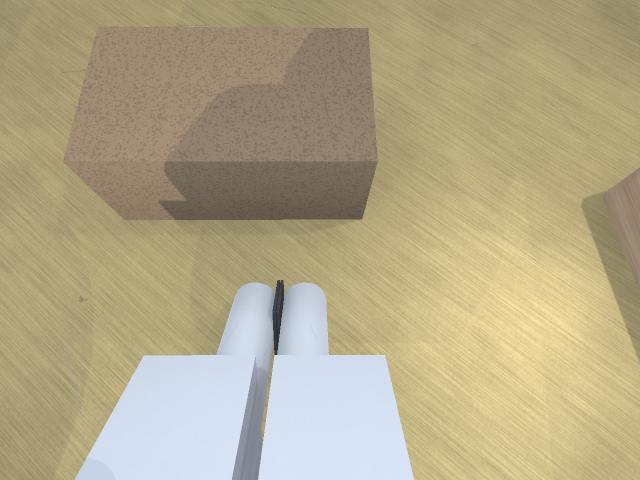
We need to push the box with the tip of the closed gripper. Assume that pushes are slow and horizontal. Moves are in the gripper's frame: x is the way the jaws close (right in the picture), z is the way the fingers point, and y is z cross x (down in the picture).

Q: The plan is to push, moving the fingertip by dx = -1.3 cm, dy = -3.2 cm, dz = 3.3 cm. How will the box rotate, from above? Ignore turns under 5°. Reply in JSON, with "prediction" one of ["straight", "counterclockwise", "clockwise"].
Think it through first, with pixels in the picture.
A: The push goes from (281, 301) to (249, 172).
In the picture, it goes mostly up.
The center of mass is at (239, 129). Projected to the push's height, it's at (244, 150).
The push's line passes through the center of mass.
Pushing up, through the center of mass, slides it with almost no turn.
Answer: {"prediction": "straight"}

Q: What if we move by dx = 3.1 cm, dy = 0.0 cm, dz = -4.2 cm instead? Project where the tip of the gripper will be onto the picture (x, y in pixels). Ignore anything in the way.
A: (408, 409)
